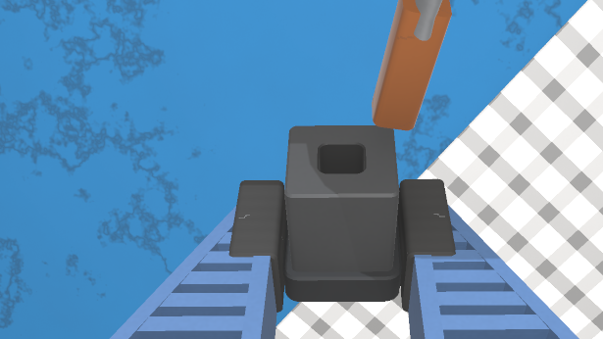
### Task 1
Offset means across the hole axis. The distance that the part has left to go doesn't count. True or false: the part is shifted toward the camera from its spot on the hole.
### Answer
False
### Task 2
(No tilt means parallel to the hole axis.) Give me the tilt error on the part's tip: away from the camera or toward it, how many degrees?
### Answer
Away from the camera, 2.0°
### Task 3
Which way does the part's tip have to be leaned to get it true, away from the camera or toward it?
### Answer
Toward
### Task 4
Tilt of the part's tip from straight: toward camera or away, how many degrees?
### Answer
Away, 2.0°
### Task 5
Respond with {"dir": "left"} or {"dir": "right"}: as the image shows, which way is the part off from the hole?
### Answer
{"dir": "right"}
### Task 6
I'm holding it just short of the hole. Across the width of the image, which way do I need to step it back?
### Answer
To the left.
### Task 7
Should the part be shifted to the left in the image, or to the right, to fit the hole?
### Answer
It should be shifted to the left.
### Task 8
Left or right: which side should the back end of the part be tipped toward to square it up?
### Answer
Left
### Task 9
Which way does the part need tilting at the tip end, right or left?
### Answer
Right
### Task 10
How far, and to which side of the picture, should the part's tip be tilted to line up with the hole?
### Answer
10.3° to the right
